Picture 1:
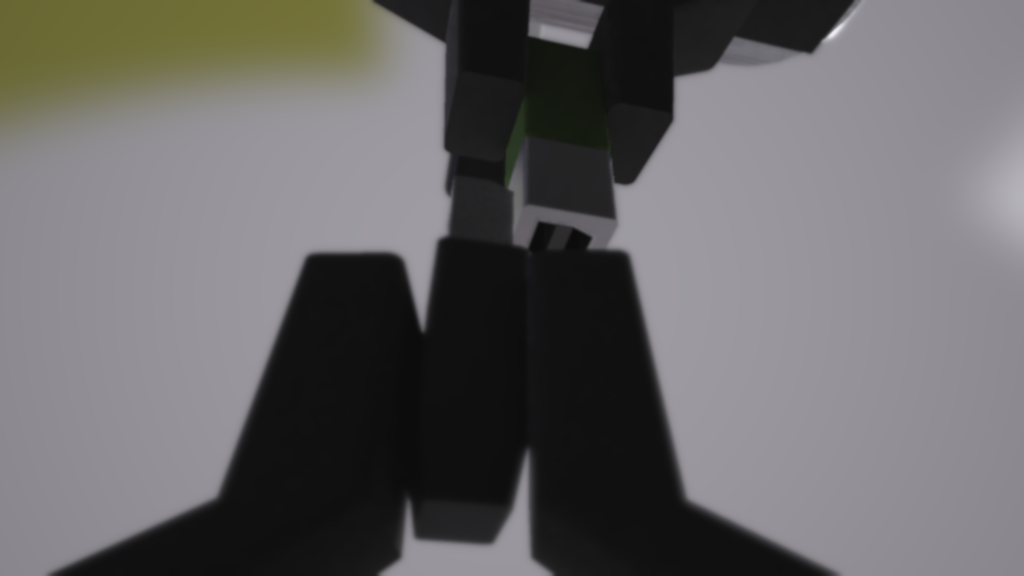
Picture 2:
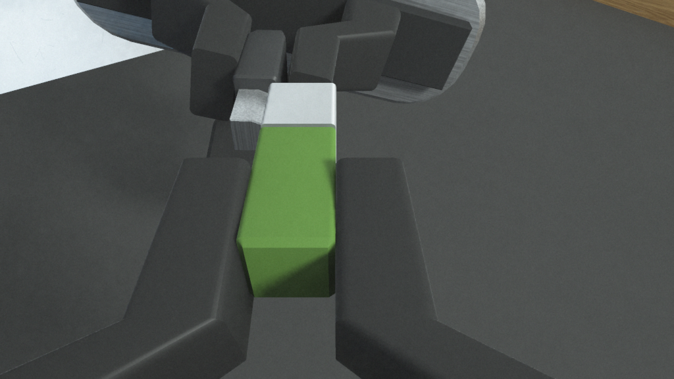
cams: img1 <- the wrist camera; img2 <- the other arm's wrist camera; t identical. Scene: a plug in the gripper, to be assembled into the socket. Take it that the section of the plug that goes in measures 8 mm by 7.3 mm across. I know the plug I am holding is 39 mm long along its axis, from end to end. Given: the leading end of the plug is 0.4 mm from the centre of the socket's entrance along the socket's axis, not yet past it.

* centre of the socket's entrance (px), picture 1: [558, 246]
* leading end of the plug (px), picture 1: [480, 202]
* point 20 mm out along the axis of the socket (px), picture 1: [563, 378]
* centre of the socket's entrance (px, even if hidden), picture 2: [304, 112]
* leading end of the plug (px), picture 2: [249, 136]
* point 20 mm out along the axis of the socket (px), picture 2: [309, 63]
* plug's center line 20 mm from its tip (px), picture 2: [261, 85]
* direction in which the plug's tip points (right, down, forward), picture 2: [0.00, 0.70, -0.72]
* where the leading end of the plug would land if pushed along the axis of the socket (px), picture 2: [249, 137]
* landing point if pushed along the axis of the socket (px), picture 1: [480, 199]
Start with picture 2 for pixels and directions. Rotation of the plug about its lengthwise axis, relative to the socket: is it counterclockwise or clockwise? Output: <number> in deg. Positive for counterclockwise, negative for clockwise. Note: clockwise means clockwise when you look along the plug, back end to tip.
2
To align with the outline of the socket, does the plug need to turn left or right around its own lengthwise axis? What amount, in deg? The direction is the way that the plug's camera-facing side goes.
2° left
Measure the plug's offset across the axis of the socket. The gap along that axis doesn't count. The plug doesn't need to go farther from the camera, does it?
No, it doesn't.
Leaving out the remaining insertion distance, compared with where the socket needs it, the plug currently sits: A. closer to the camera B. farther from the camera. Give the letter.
B
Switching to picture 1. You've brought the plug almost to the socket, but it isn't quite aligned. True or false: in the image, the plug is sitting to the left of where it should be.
True
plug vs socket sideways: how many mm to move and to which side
10 mm, right
